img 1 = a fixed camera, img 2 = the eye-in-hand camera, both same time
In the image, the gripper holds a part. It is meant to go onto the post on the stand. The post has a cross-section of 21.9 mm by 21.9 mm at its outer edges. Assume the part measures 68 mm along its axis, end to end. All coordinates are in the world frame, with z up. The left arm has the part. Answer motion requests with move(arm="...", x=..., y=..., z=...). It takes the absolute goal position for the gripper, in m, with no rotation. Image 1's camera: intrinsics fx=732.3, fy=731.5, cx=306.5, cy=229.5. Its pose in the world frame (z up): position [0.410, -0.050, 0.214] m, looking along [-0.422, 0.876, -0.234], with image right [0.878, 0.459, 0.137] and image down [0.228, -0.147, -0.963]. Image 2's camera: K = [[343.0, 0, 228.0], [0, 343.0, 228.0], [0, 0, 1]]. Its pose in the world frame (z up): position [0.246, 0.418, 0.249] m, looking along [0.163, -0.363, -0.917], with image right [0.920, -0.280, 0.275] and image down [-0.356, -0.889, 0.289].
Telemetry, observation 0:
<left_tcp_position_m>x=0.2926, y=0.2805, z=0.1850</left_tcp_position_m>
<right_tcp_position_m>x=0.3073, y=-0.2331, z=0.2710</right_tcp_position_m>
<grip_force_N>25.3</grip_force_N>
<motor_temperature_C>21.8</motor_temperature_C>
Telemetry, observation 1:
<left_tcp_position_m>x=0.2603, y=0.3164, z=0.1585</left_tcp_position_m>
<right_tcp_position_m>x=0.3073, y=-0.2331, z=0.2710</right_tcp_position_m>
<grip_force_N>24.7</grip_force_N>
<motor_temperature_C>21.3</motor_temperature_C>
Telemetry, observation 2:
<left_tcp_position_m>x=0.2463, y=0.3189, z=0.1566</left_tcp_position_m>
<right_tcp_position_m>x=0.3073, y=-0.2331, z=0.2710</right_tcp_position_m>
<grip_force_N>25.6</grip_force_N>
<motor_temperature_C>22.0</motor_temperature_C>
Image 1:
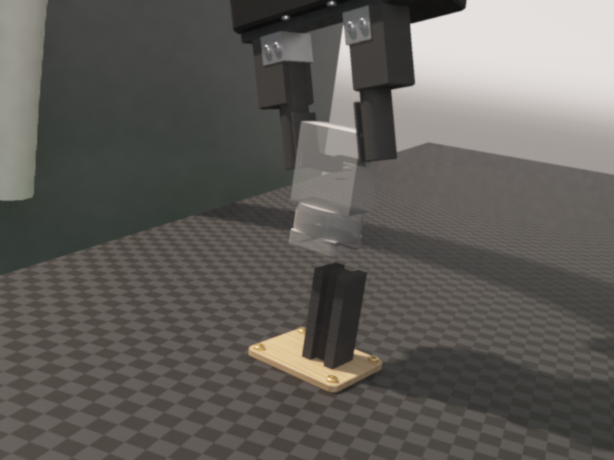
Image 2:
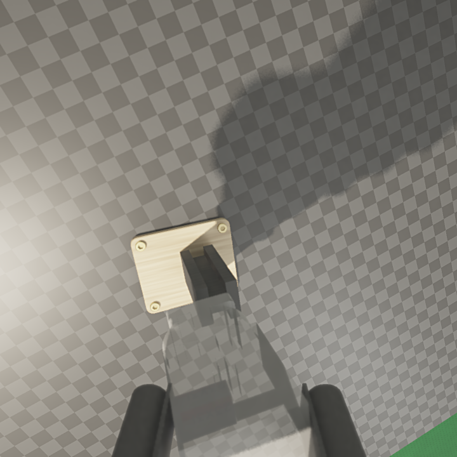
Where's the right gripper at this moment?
x=0.3073, y=-0.2331, z=0.2710
